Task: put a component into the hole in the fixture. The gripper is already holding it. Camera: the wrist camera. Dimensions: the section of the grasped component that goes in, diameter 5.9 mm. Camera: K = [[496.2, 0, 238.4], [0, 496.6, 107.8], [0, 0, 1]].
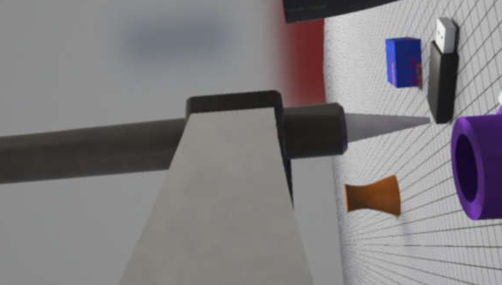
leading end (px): [429, 120]
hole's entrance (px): [465, 167]
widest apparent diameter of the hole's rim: 70 px
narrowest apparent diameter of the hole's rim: 21 px
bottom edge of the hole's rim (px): [469, 202]
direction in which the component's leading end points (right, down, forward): [0.98, -0.10, -0.14]
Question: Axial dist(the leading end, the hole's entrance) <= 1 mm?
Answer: no
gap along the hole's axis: 5 mm
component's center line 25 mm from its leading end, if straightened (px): [295, 130]
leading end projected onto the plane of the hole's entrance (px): [455, 118]
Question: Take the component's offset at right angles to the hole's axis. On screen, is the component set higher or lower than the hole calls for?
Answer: higher
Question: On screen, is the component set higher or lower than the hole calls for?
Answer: higher
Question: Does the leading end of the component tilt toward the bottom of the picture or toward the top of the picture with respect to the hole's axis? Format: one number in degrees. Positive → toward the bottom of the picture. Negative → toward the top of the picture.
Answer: -1
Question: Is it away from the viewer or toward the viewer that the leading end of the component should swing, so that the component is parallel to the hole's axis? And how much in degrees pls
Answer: 0°
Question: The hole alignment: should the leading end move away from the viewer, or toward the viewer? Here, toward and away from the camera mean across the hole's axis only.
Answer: toward
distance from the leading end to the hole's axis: 10 mm
